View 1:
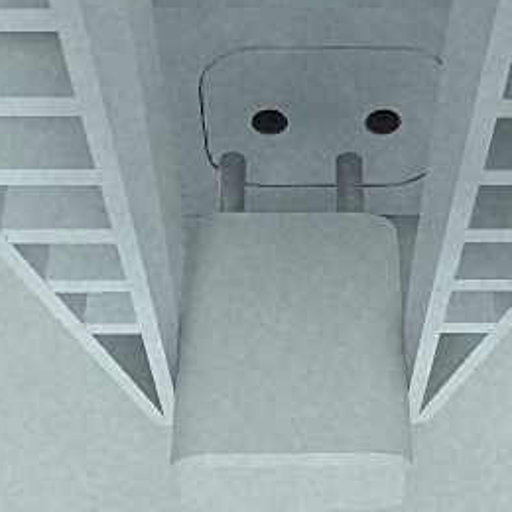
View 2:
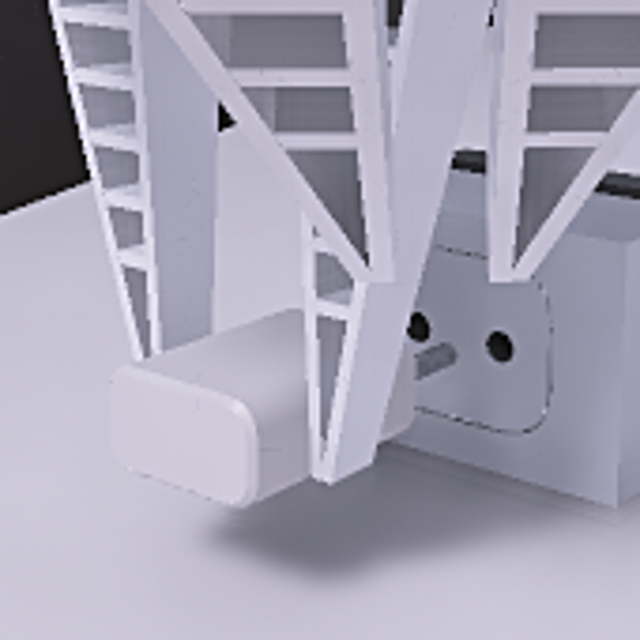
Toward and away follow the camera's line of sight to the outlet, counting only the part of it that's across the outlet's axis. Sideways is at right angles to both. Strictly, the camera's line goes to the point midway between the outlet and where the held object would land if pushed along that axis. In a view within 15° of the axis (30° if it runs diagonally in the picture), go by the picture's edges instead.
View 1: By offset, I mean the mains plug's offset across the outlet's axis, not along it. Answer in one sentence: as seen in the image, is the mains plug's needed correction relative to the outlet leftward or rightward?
Its needed correction is rightward.
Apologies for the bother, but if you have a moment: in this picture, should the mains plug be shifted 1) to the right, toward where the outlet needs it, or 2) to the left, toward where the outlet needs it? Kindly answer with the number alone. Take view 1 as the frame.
1
